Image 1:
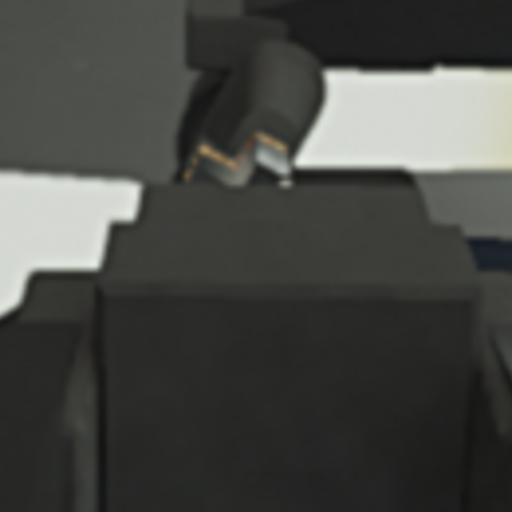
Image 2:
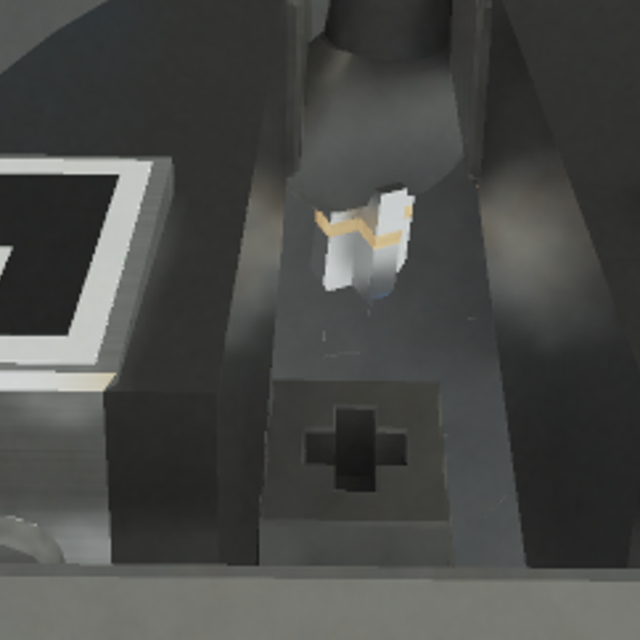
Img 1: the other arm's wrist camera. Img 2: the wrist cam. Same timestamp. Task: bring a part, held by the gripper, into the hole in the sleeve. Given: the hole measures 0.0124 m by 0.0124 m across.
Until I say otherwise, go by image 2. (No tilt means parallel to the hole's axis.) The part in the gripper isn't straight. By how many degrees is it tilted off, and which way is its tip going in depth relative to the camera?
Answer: 2°, tip toward the camera

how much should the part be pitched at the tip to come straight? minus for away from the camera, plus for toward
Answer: -2°

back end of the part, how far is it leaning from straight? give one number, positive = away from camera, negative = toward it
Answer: +2°

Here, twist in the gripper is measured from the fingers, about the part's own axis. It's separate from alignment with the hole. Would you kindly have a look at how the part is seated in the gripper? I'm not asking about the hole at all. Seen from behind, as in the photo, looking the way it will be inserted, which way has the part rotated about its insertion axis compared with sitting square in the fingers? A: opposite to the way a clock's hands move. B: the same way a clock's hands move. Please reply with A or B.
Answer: A

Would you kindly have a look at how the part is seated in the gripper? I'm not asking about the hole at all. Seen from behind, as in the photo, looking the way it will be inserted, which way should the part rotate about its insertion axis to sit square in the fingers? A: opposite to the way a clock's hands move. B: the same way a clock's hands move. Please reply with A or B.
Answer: B

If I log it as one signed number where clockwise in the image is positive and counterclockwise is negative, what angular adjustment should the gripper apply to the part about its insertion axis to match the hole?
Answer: 29°

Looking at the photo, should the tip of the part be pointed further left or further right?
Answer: It should be pointed further right.

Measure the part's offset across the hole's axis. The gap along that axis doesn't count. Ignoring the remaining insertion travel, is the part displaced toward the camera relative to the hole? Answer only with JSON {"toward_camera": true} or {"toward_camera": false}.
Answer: {"toward_camera": false}
